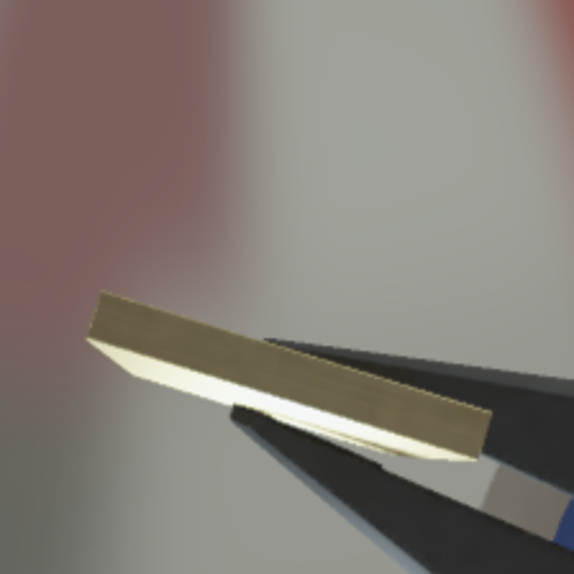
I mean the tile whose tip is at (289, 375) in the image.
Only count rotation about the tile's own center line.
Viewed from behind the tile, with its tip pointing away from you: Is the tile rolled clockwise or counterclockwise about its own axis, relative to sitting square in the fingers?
Clockwise
